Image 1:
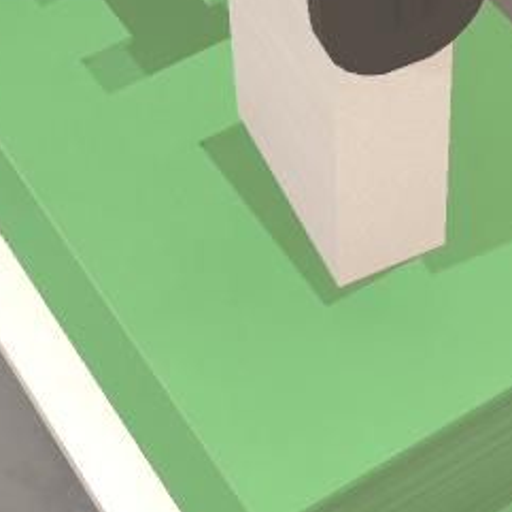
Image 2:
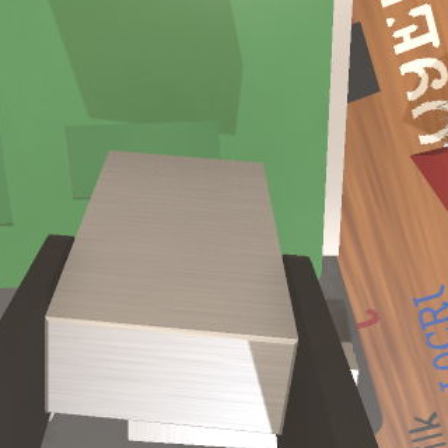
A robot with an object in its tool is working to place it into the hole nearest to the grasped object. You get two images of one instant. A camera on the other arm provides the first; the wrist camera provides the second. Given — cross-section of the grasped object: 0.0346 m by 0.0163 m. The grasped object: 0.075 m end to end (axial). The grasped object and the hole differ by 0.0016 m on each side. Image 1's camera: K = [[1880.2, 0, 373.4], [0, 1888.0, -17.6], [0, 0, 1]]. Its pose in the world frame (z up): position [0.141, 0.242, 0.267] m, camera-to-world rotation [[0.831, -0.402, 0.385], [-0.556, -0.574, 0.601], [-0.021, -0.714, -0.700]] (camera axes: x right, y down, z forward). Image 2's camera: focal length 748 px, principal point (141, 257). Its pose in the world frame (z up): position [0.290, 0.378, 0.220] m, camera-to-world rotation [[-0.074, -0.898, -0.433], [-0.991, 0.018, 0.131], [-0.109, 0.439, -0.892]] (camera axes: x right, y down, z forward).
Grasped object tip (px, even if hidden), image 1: (338, 178)
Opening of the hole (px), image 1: (314, 193)
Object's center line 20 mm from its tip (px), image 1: (335, 86)
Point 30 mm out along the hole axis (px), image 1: (305, 58)
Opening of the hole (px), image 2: (143, 161)
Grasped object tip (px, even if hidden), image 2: (182, 189)
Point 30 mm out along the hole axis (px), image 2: (128, 207)
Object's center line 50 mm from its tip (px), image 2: (173, 294)
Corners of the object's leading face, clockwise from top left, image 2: (111, 152), (260, 164), (251, 226), (109, 214)
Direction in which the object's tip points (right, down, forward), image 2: [0.08, -0.44, 0.90]
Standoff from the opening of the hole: 15 mm
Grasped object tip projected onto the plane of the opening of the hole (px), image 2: (186, 167)
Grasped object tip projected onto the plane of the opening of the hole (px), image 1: (341, 244)
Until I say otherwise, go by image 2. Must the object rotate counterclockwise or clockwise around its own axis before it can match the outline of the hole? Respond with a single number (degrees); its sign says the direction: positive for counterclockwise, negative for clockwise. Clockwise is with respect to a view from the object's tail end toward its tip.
7
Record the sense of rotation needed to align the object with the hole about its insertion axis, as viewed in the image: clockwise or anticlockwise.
anticlockwise
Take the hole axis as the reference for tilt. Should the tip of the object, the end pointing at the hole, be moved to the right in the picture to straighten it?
Yes
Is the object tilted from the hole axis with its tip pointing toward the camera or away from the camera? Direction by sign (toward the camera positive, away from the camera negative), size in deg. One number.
-1
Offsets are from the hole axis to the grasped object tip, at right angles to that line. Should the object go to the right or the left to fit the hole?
It should go to the left.
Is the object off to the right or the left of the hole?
It's off to the right.
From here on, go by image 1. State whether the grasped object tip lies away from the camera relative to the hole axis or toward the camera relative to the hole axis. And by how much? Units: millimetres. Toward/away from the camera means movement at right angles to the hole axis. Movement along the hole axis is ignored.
Toward, 10 mm
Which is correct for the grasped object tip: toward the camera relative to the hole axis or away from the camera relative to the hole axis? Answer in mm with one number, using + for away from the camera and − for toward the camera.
-10
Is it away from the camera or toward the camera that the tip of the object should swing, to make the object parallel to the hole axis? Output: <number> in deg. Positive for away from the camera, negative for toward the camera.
-1
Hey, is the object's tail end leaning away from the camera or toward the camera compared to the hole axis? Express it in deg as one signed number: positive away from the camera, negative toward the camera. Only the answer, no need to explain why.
-1
